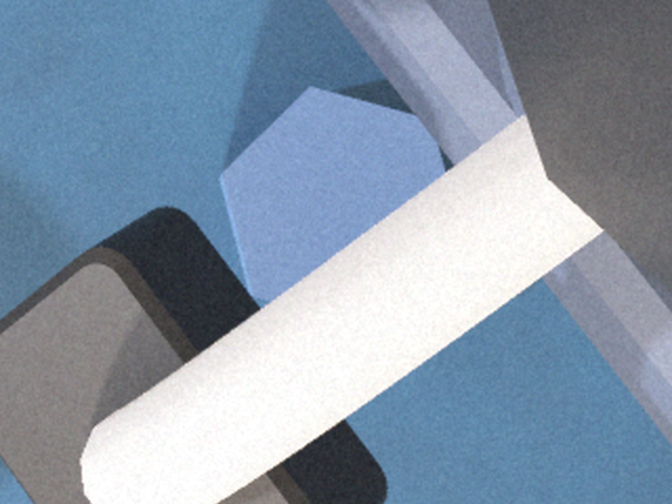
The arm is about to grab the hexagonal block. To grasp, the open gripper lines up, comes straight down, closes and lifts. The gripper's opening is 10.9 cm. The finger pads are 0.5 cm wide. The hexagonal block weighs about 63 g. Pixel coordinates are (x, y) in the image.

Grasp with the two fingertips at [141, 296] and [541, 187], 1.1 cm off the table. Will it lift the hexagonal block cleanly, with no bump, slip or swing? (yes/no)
yes
